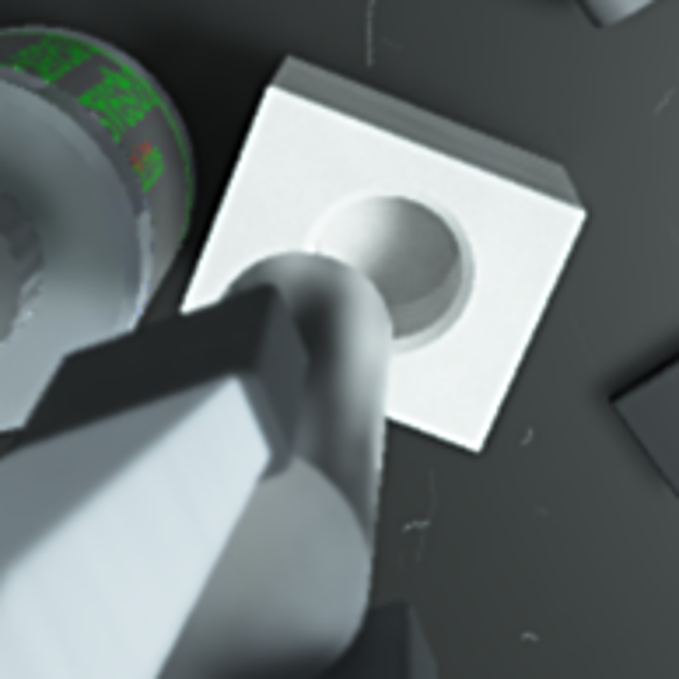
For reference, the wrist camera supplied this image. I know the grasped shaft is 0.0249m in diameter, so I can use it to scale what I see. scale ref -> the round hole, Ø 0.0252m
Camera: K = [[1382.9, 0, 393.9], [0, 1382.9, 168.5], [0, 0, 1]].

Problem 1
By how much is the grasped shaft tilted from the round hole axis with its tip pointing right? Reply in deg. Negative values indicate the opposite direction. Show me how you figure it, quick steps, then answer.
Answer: Tip at [300, 340]
50 mm back along its center line: [252, 491]
If it were straight, that would be at [261, 511]
The difference has a component of 11.2 px left
At about 10.06 px/mm, that's 11.2 / 10.06 = 1.1 mm
Its rear end leans asin(1.1 / 50) = 1° that way, so its tip points right
Final answer: 1
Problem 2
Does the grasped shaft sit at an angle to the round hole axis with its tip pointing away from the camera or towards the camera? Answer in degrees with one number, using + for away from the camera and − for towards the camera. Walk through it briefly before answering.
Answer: If it were straight, the grasped shaft would be seen about 20° from end-on
It's seen about 18° from end-on
Its rear end leans 20 - 18 = 2° towards the camera, so its tip points away from the camera
Final answer: 2
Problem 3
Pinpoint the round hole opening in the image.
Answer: [387, 271]
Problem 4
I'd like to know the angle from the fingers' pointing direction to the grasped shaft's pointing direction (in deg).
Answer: 5
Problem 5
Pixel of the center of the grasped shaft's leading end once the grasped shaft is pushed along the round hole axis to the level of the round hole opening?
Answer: [321, 251]
